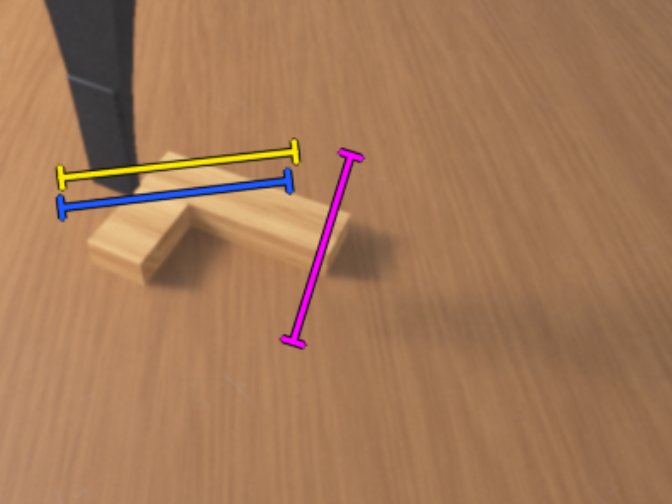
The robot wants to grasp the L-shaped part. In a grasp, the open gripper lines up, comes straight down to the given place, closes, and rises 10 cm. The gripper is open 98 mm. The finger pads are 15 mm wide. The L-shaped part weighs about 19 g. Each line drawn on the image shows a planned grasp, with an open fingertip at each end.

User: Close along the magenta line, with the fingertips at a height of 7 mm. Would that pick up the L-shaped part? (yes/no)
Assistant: yes
